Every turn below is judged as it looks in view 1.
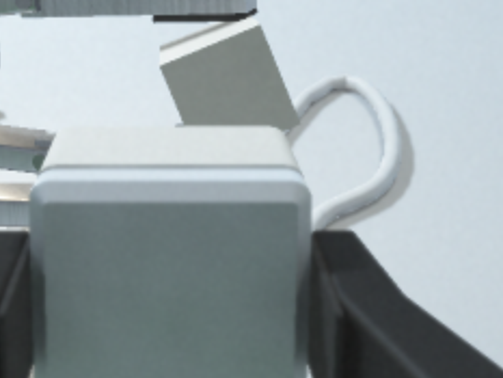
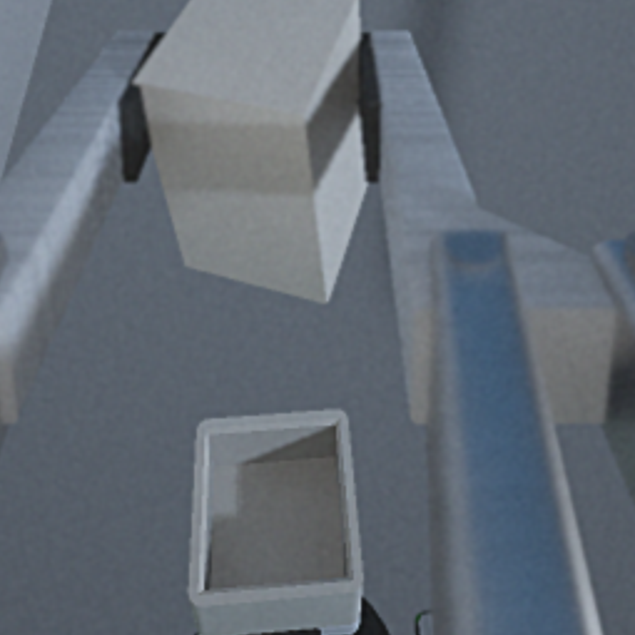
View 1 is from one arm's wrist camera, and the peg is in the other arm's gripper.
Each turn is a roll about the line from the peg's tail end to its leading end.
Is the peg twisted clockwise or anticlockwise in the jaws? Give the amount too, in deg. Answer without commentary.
Anticlockwise, 18.1 degrees
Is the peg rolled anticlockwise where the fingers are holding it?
Yes
